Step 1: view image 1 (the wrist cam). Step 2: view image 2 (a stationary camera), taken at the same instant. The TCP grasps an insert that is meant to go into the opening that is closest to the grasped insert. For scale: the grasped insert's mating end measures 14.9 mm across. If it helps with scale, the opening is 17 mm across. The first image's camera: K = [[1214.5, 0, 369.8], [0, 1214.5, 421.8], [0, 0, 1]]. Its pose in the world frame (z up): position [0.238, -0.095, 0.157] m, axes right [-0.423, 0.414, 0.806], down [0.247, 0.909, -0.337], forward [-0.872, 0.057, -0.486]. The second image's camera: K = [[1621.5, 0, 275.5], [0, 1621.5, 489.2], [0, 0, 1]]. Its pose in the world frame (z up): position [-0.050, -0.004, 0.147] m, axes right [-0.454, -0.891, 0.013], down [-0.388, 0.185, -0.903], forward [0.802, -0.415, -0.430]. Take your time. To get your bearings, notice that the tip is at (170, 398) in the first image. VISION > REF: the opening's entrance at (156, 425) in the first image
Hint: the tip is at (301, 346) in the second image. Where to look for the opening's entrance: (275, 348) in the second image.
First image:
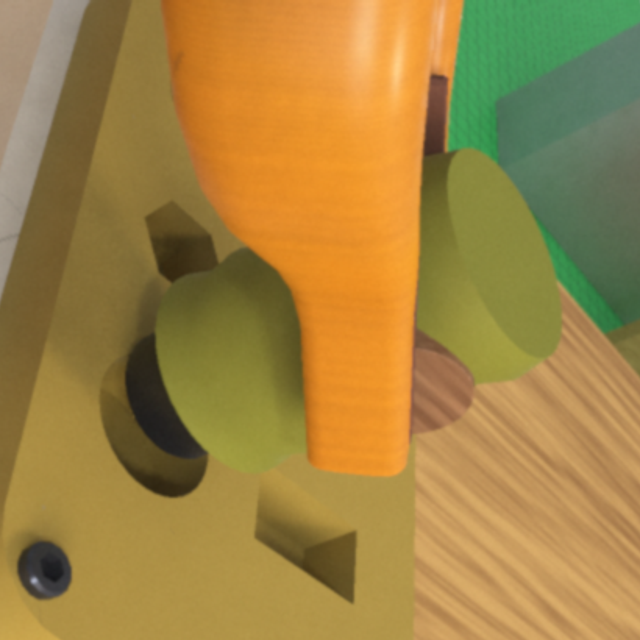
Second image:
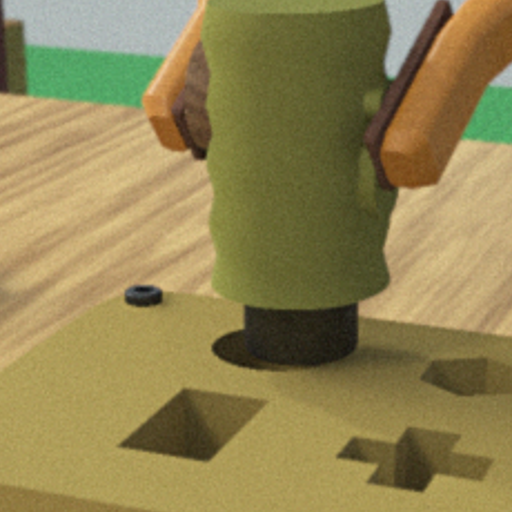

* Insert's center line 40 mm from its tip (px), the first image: (471, 268)
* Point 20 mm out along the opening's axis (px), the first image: (295, 360)
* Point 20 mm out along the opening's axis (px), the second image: (277, 200)
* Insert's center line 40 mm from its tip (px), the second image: (296, 34)
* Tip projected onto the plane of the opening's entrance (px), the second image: (301, 353)
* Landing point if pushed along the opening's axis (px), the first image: (164, 400)

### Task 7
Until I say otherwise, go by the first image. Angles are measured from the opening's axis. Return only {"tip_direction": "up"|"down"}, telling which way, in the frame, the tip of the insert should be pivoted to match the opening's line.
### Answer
{"tip_direction": "down"}

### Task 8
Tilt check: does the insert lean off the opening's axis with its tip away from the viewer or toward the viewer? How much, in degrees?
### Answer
Away, 1 deg

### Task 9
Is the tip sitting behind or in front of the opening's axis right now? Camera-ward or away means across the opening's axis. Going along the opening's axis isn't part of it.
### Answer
Behind

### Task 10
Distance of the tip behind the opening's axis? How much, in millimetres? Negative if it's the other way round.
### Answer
3

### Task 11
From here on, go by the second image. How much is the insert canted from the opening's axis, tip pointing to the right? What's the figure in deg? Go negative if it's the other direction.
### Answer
2

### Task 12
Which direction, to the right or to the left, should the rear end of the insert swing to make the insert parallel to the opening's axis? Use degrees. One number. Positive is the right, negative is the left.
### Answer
2
